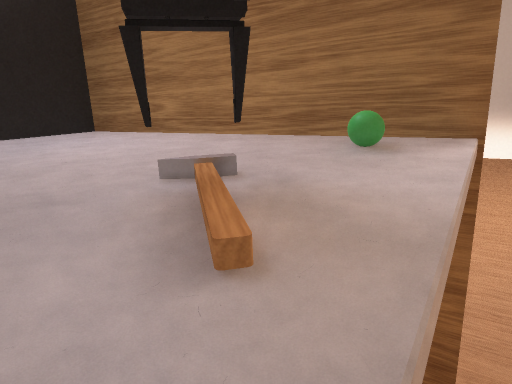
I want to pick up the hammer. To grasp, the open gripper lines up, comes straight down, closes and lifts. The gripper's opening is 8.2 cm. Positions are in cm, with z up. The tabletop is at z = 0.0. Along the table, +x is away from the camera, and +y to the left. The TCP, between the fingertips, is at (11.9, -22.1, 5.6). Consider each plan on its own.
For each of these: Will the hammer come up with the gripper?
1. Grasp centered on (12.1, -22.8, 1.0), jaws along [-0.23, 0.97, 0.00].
Yes
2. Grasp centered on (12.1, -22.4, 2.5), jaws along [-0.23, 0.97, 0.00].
No
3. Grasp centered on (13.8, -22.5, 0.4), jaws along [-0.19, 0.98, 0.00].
No
